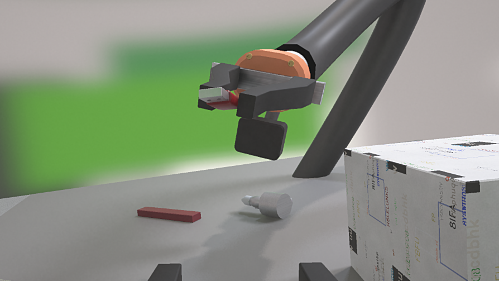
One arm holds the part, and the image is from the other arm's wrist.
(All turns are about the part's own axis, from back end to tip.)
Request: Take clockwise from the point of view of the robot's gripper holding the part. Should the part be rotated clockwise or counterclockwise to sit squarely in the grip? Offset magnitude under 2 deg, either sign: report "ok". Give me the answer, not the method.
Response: Counterclockwise
